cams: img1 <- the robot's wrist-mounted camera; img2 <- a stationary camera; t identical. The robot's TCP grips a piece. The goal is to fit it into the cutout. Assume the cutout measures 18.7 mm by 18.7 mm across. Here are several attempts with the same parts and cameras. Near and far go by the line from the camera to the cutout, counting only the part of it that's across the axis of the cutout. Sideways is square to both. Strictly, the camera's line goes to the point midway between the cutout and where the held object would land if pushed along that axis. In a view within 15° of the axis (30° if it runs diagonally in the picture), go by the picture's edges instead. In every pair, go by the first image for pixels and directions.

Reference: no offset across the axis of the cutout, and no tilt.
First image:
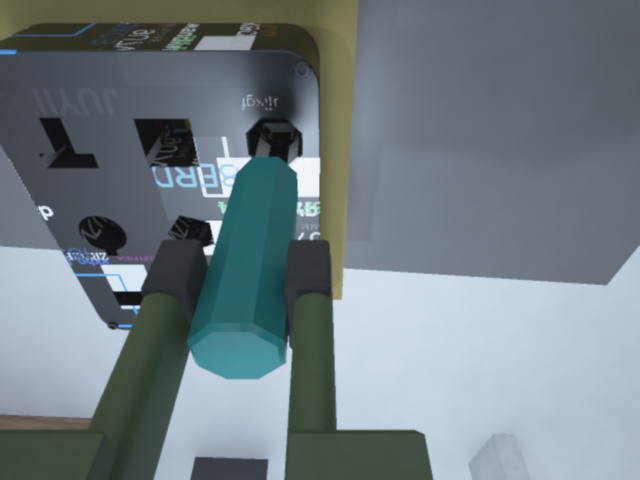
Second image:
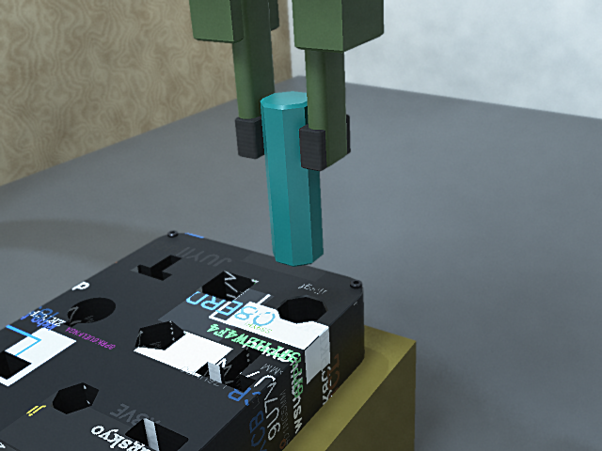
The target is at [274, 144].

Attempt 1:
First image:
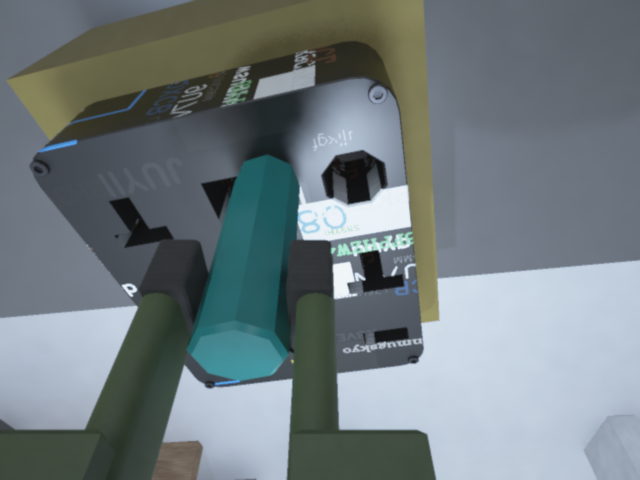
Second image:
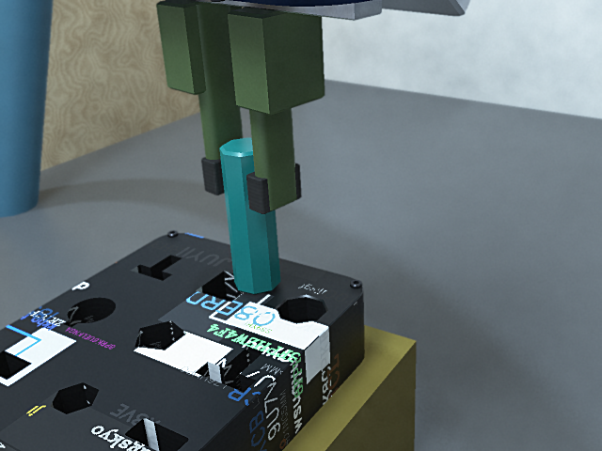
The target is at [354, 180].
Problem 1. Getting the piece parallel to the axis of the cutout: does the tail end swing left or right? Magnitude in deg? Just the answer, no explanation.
0 deg
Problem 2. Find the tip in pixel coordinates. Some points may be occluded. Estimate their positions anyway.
[268, 181]
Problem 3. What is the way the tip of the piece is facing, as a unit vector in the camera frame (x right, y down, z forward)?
[0.00, -0.66, 0.75]
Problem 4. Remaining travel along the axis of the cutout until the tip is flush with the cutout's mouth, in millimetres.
1 mm

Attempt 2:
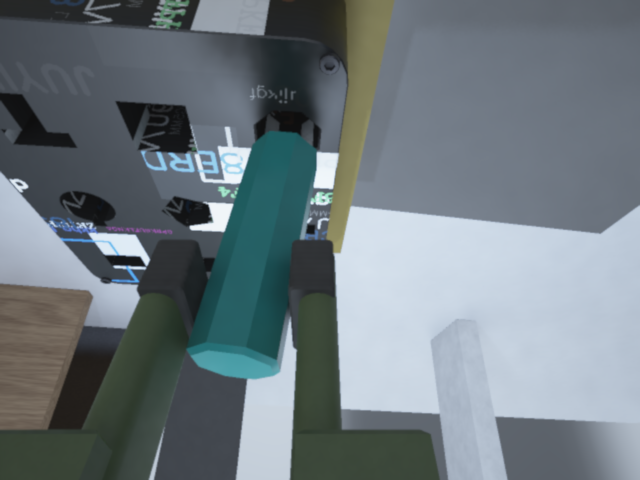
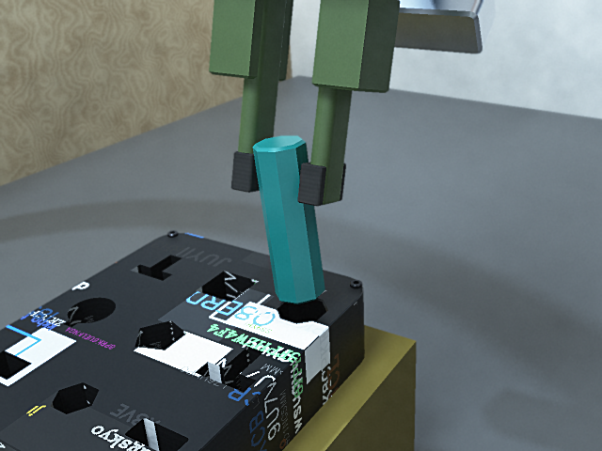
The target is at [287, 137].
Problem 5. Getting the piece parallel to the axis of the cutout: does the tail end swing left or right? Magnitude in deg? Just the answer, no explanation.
Right, 6 deg
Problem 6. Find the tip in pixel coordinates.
[286, 154]
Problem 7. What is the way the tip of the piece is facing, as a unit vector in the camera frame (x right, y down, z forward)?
[0.13, -0.81, 0.57]
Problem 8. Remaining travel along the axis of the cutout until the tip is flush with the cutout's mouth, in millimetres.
7 mm

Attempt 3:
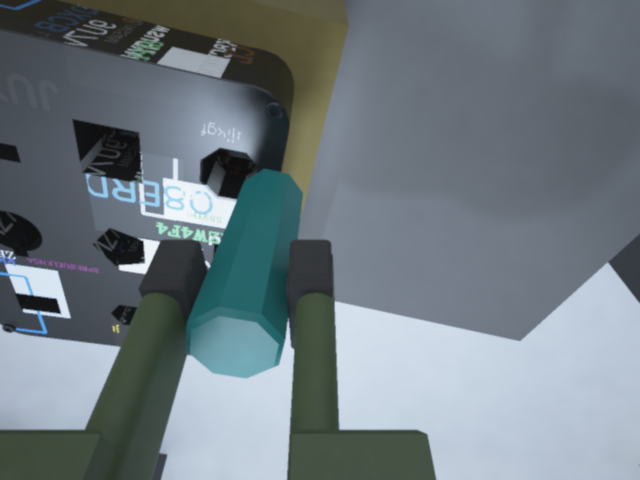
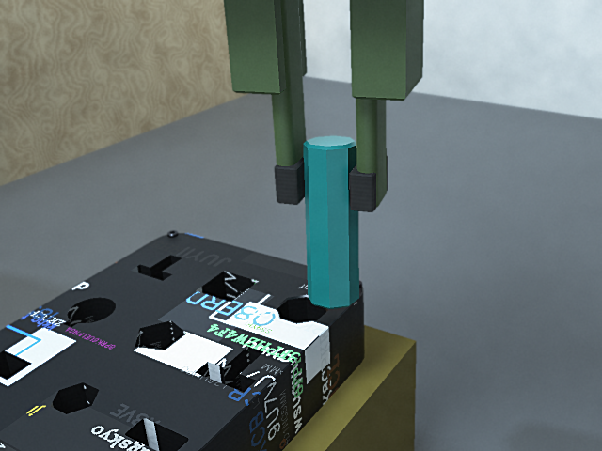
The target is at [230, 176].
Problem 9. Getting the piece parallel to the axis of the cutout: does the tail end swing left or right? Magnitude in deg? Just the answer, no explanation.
Right, 3 deg
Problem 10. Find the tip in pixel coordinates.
[272, 196]
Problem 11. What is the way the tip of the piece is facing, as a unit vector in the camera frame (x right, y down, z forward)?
[0.02, -0.56, 0.83]
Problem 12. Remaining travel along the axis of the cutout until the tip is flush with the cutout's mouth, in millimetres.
8 mm

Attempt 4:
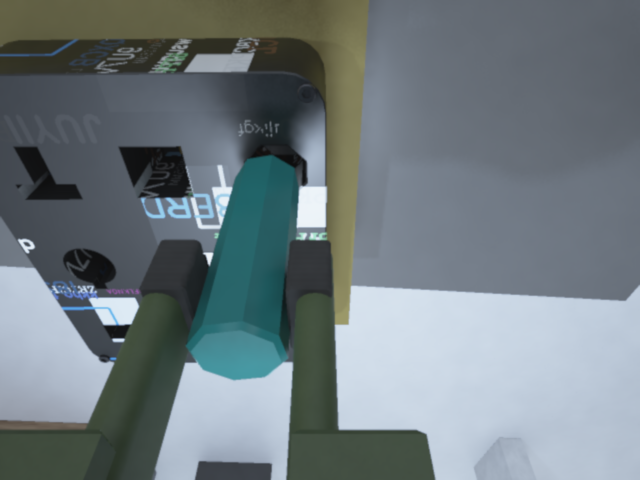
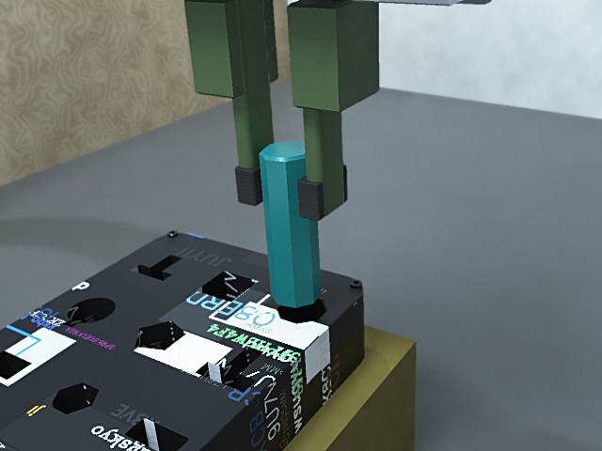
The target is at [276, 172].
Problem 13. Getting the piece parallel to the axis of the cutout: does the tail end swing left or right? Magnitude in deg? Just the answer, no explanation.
0 deg
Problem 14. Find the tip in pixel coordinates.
[268, 181]
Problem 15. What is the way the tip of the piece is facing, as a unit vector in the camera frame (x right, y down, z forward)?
[0.00, -0.66, 0.75]
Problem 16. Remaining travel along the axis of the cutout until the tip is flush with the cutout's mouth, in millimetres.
5 mm

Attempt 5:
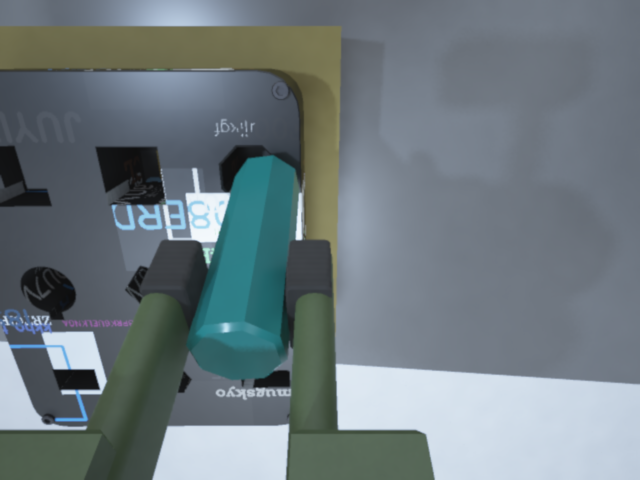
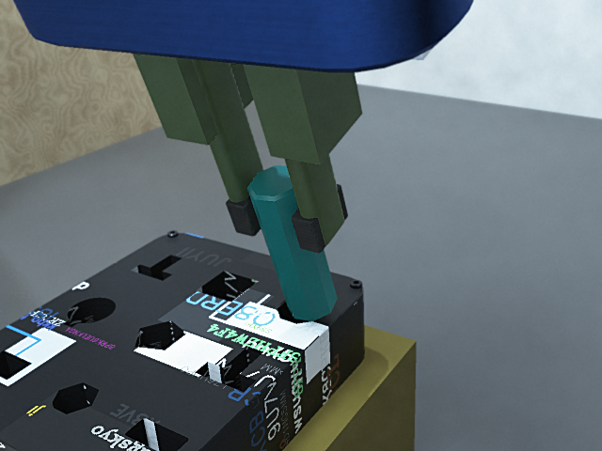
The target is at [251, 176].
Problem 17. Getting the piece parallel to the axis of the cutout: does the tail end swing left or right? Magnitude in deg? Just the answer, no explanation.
Left, 8 deg
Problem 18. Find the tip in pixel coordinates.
[268, 181]
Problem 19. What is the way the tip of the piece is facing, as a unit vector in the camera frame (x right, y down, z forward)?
[0.00, -0.66, 0.75]
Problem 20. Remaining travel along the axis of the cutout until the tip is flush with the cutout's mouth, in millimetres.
4 mm
